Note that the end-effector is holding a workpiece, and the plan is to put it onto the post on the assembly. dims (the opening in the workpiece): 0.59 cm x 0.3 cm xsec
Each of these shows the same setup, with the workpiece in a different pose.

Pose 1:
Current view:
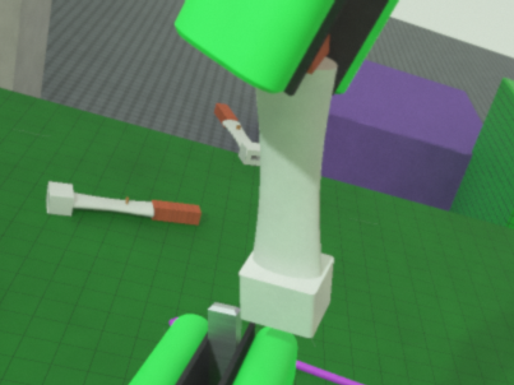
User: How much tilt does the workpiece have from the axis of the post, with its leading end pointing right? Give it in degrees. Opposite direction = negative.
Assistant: 1
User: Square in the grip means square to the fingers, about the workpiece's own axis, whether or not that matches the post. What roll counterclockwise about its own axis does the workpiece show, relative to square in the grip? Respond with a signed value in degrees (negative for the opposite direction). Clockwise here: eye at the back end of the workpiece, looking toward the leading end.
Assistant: 2
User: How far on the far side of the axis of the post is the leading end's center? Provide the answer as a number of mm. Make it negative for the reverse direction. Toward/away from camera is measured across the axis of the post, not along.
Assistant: -4.0
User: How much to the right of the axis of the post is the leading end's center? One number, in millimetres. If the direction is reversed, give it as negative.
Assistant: 10.9
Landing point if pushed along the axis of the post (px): [285, 318]

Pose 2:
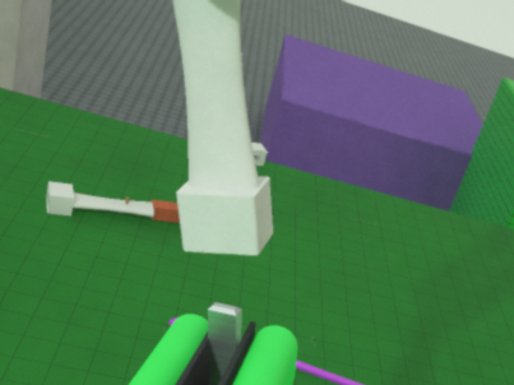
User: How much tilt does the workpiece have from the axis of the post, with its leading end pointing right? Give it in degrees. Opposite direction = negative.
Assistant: 5
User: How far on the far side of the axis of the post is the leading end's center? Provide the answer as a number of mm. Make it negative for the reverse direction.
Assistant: 1.4
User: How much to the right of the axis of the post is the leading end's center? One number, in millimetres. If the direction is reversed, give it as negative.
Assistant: 0.7
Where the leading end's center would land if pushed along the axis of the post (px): [228, 302]

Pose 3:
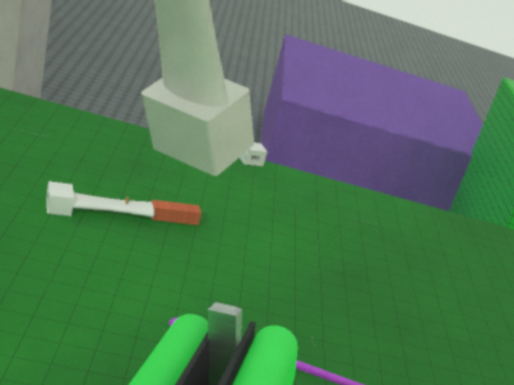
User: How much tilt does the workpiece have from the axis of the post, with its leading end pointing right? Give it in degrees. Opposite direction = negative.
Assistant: 6
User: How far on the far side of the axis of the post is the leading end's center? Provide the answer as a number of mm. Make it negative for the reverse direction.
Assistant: 1.8
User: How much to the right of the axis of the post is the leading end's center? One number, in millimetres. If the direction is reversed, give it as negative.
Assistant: -3.5
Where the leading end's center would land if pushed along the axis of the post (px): [205, 301]

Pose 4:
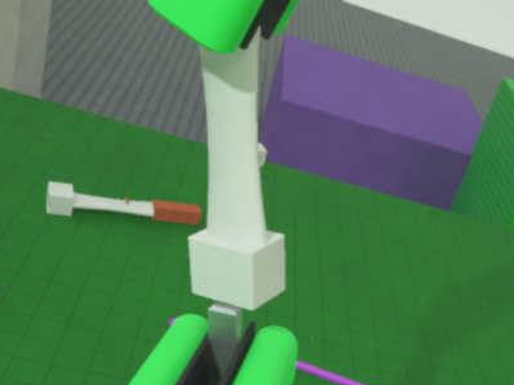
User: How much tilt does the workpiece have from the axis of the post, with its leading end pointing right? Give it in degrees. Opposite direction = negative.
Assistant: 3
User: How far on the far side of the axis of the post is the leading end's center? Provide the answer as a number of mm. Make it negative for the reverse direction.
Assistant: -0.9
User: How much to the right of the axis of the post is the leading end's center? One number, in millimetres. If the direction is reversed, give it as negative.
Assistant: 2.5
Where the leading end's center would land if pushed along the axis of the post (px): [238, 308]

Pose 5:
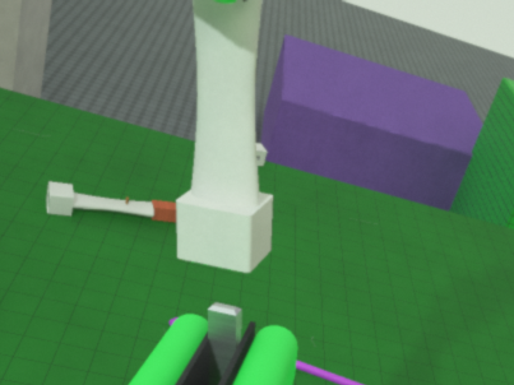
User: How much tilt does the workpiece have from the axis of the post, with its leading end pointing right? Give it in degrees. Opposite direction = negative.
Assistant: 0
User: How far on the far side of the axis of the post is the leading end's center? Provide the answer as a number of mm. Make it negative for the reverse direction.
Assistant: 0.0
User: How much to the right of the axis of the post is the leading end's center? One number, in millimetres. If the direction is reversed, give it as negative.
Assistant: 0.0
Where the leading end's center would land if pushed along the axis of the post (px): [224, 306]

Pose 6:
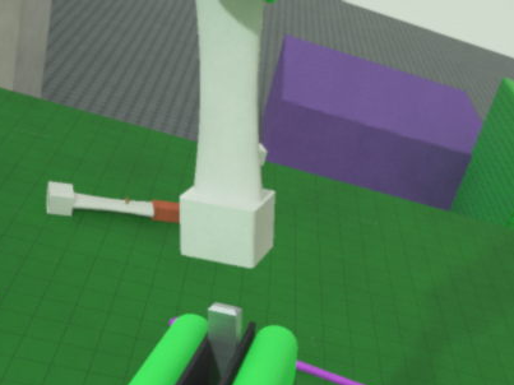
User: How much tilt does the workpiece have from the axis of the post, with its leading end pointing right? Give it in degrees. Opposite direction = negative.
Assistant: 0
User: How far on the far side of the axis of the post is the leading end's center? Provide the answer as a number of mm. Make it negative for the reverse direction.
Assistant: 1.2
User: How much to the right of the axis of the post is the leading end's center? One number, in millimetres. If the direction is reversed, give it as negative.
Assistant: 0.5
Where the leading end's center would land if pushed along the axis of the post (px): [227, 303]

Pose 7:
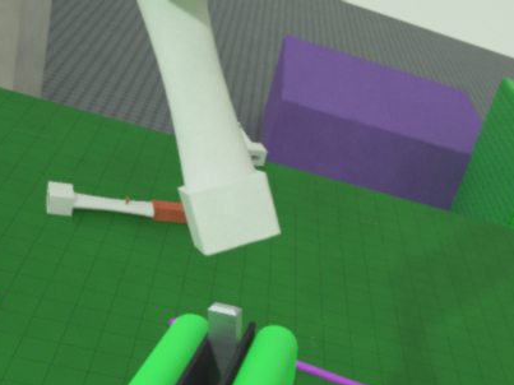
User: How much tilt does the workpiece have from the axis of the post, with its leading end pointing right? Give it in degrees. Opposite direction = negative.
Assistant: 15
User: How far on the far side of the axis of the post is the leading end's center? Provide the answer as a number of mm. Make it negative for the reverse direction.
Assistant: -0.8
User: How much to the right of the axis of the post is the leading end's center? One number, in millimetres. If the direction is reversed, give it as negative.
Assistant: 2.1
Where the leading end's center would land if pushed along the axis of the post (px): [236, 308]

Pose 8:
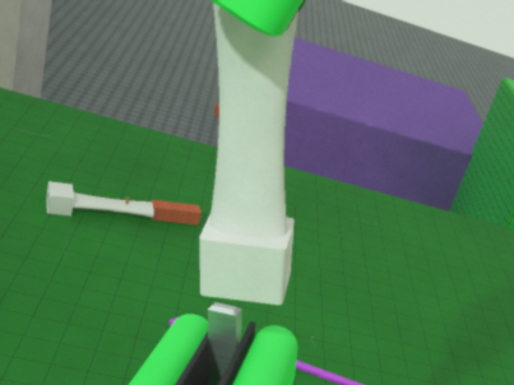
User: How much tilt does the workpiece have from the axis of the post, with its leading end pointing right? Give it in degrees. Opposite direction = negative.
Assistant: -1
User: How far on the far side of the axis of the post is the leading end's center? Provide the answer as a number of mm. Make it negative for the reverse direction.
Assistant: -9.5
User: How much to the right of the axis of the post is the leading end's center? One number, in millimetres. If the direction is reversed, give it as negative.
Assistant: 3.7
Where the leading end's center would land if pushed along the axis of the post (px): [245, 333]
